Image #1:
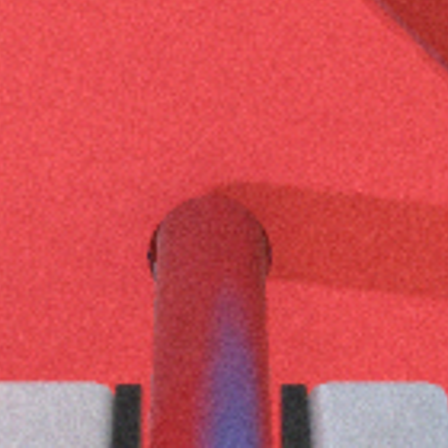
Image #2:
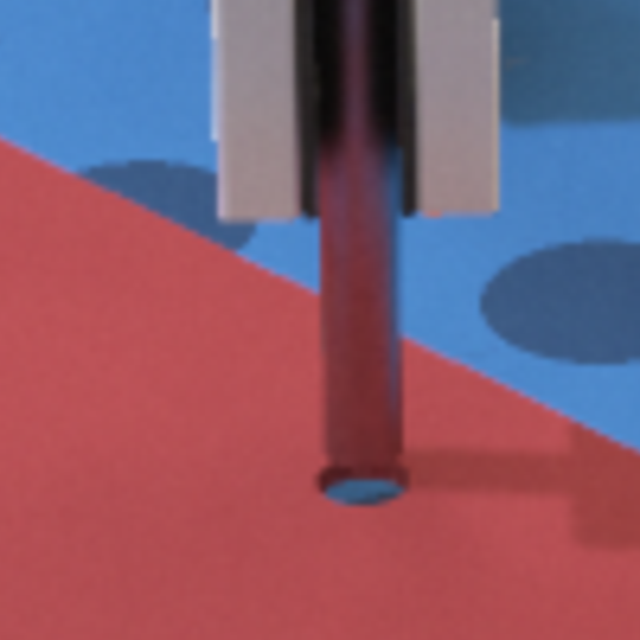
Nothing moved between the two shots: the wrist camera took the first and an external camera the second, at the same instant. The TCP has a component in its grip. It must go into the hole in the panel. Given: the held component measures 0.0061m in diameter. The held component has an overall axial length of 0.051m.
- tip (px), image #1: [210, 242]
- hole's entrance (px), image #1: [209, 256]
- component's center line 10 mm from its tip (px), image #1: [210, 347]
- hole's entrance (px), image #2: [364, 480]
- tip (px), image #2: [363, 446]
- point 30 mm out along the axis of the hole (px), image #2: [356, 142]
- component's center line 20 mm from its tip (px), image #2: [359, 228]
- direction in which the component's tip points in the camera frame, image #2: [-0.04, 0.86, 0.51]
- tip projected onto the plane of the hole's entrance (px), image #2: [364, 467]
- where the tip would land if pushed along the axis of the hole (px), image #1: [210, 226]

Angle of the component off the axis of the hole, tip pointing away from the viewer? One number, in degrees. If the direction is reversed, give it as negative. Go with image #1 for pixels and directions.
-2

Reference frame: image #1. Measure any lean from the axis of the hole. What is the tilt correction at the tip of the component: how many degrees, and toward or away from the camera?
2° away from the camera

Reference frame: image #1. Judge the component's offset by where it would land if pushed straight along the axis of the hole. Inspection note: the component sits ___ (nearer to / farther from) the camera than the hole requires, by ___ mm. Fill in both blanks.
Nearer to, 2.0 mm

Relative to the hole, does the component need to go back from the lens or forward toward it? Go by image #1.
Back from the lens, 2.0 mm.

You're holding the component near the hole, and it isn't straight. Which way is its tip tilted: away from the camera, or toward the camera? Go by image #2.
away
